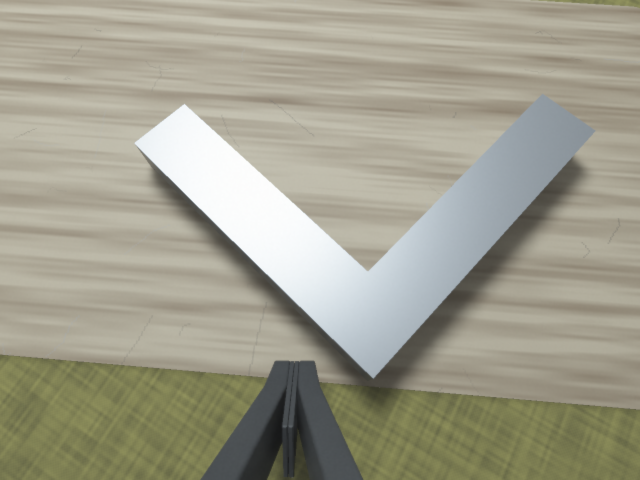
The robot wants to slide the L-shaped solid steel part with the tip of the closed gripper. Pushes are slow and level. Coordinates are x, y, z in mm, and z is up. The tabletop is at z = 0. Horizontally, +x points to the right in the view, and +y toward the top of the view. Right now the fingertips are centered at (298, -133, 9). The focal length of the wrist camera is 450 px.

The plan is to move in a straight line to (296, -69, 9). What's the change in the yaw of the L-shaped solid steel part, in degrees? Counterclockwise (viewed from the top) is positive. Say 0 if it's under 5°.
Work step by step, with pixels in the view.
The push goes from (295, 382) to (293, 232).
In the view, it goes mostly up.
The center of mass is at (367, 222).
The push's line passes left of the center of mass.
Pushing up, left of the center of mass, turns it clockwise.
Answer: -17

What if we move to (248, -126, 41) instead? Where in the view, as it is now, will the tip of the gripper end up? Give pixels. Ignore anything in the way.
(142, 358)

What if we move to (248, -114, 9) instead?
(175, 336)
